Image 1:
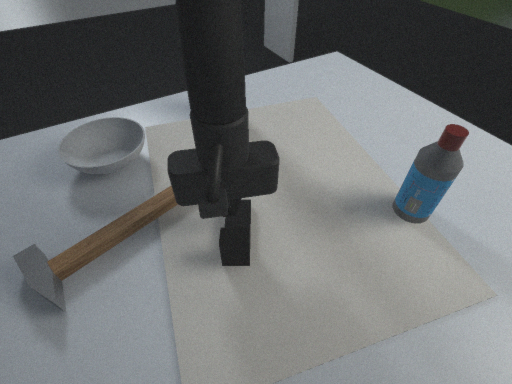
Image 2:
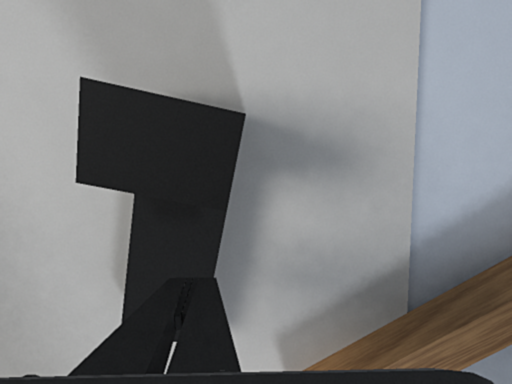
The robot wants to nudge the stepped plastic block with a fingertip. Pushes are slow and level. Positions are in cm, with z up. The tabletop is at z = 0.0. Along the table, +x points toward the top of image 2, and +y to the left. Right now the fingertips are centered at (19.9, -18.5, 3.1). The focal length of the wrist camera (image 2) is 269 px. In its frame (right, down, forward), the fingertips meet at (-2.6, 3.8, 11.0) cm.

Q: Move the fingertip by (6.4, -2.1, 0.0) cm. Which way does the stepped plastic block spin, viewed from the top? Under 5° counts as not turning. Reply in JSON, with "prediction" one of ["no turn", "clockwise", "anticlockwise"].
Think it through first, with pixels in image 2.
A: The push goes from (193, 283) to (243, 122).
In image 2, it goes mostly up.
The center of mass is at (179, 202). Projected to the push's height, it's at (172, 212).
The push's line passes right of the center of mass.
Pushing up, right of the center of mass, turns it counterclockwise.
Answer: {"prediction": "anticlockwise"}

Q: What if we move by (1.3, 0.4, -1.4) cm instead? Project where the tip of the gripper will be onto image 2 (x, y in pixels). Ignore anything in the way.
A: (189, 240)
